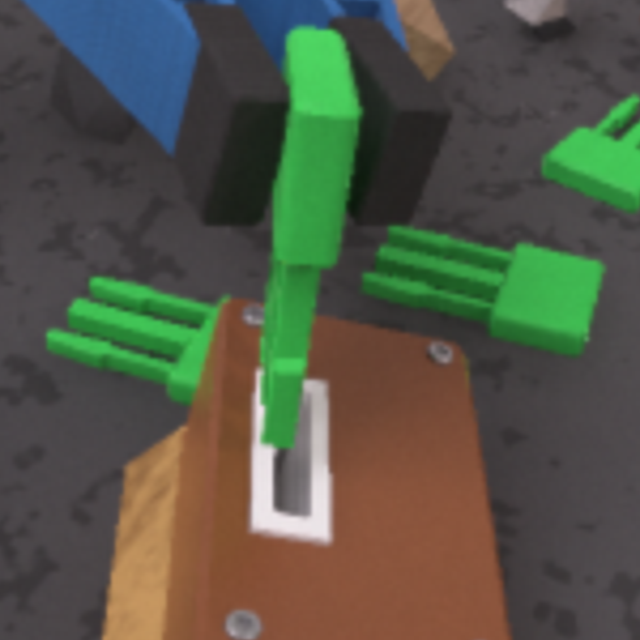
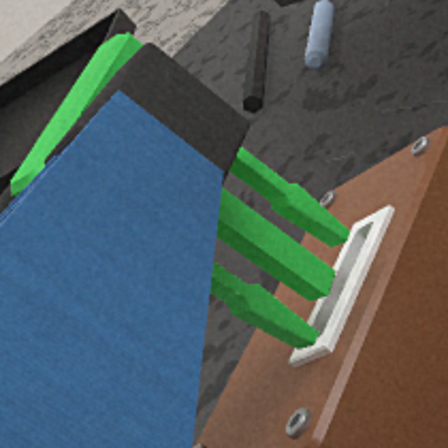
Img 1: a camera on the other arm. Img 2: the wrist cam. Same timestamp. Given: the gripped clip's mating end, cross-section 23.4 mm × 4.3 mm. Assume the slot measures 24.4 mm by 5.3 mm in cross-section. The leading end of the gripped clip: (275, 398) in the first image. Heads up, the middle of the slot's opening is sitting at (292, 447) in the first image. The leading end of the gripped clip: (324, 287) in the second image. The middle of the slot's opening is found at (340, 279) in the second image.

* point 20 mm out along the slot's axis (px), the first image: (333, 341)
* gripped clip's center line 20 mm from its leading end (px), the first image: (292, 274)
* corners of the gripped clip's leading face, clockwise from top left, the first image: (259, 353), (288, 356), (293, 448), (261, 446)
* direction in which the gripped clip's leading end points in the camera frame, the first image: [-0.14, 0.86, 0.49]
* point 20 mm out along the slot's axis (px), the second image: (248, 207)
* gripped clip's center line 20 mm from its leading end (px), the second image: (231, 220)
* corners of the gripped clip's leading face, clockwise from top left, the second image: (333, 236), (351, 230), (314, 345), (296, 350)
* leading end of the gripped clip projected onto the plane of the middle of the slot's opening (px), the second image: (340, 299)
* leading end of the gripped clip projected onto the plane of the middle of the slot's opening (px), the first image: (269, 415)

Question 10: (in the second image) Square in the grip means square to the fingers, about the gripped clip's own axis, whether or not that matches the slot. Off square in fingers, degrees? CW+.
+19°

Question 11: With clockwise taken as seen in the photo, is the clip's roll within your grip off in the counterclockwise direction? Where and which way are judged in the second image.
No

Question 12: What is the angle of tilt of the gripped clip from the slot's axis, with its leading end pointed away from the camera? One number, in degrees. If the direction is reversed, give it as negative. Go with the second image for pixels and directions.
11

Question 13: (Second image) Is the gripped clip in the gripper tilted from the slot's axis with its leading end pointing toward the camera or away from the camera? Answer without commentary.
away

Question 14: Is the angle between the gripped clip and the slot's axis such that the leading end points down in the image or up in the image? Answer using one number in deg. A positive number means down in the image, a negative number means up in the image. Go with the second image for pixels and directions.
-1

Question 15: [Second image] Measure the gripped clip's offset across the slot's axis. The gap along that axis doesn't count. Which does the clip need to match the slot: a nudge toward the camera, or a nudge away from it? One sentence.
It needs a nudge away from the camera.

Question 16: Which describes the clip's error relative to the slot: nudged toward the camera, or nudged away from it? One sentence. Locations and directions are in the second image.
It's nudged toward the camera.
